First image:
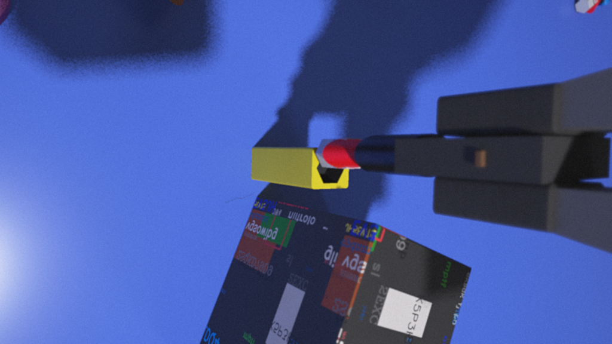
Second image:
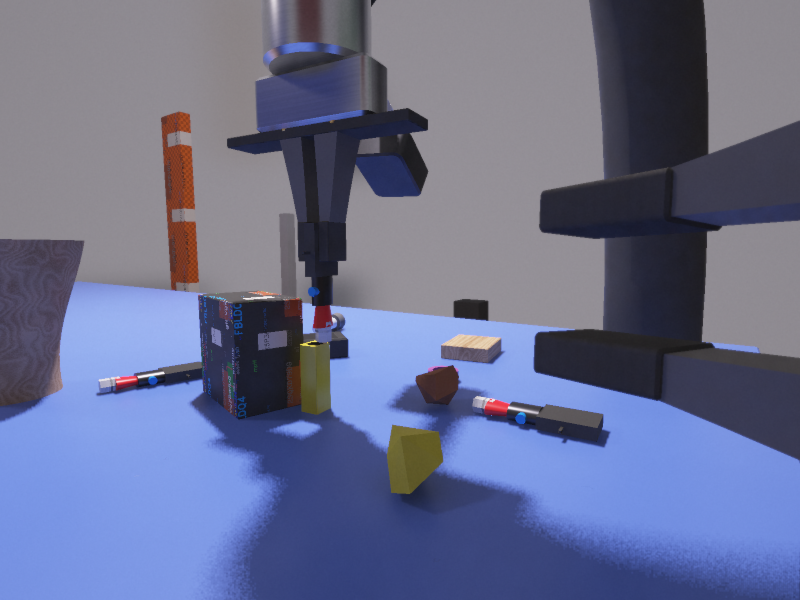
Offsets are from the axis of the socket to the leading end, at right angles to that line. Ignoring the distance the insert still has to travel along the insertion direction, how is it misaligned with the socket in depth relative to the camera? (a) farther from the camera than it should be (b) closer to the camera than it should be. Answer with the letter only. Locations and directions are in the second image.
b
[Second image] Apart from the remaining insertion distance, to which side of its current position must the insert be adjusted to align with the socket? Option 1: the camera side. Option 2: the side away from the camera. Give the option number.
2
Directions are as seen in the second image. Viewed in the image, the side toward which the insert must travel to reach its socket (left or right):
Left
